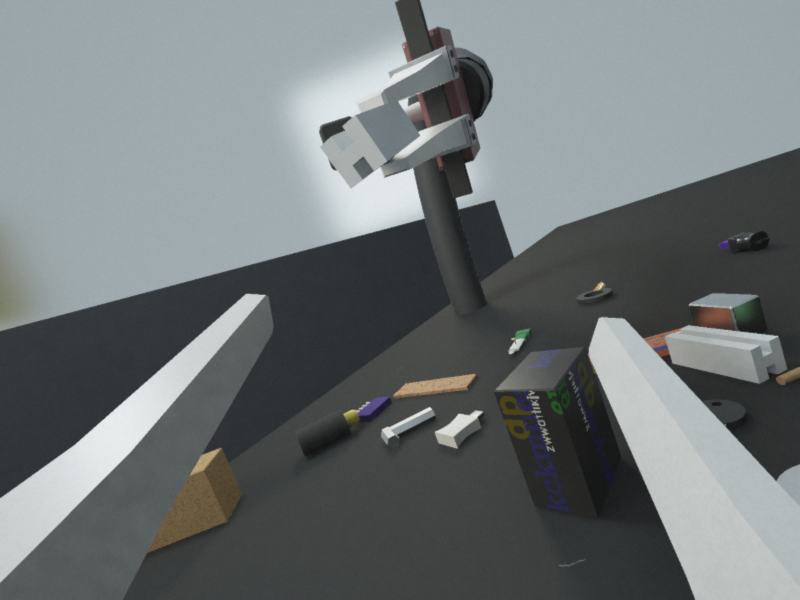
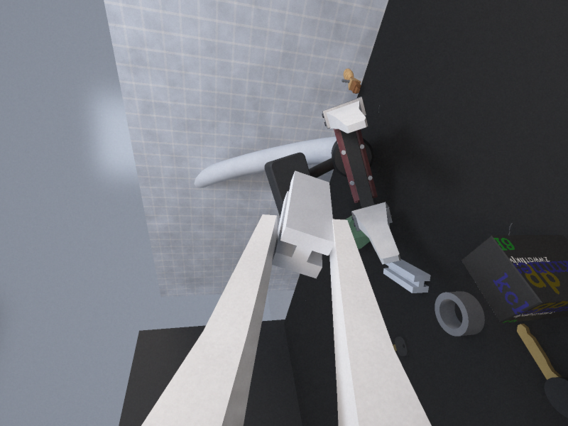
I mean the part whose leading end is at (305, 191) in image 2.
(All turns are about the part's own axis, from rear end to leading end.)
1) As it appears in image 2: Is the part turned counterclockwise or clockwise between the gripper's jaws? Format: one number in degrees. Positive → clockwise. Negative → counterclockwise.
17
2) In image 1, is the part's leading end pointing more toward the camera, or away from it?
Toward
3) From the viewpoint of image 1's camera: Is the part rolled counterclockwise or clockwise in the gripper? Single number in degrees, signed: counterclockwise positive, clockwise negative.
17
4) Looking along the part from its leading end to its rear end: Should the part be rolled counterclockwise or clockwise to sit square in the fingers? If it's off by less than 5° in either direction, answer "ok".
Clockwise
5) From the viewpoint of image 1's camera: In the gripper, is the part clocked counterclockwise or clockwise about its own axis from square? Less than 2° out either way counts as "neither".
Counterclockwise
